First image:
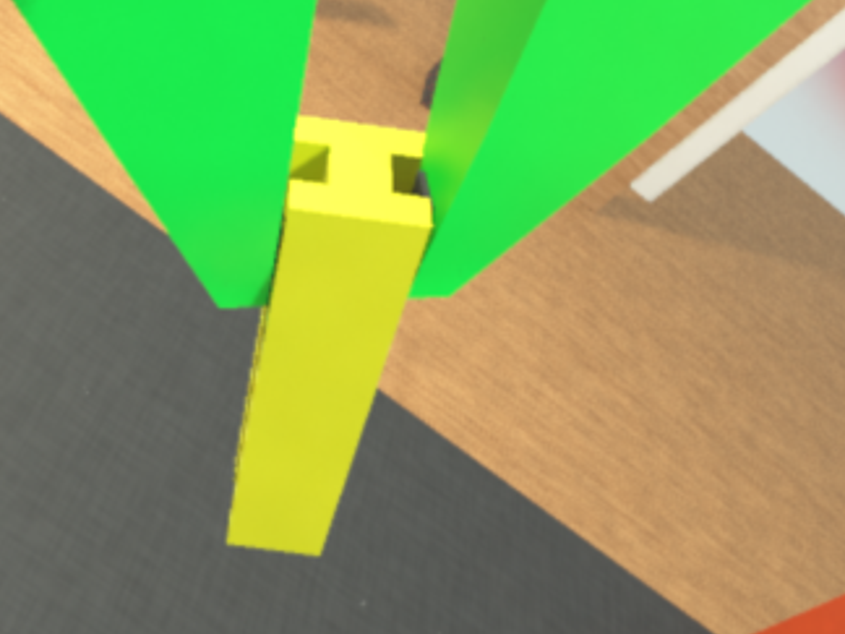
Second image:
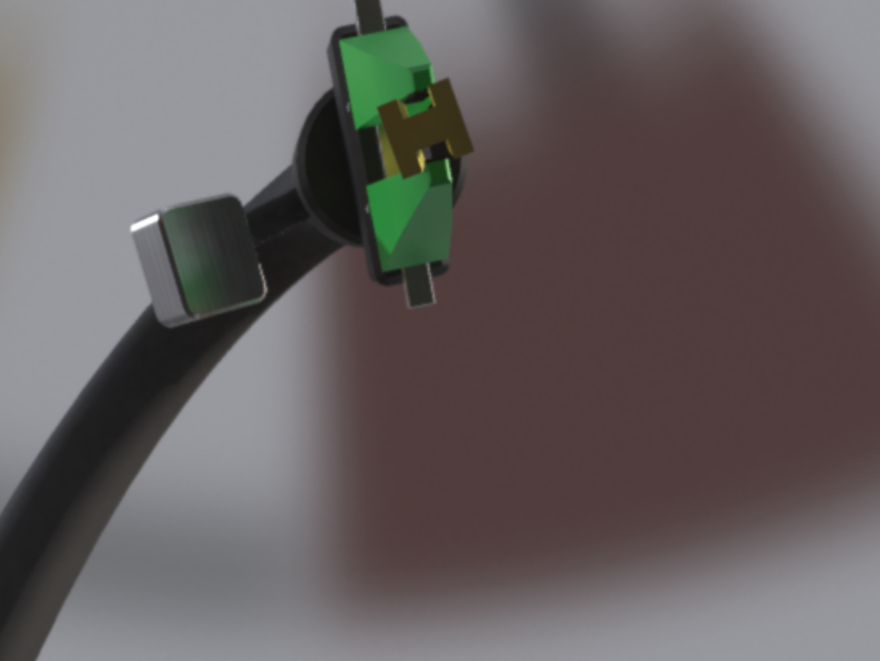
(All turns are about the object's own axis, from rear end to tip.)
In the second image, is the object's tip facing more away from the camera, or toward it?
toward
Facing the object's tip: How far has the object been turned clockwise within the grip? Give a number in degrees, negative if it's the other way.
-9.9
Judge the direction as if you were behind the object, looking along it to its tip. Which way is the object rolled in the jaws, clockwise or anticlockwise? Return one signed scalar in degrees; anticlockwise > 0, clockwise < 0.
-9.9
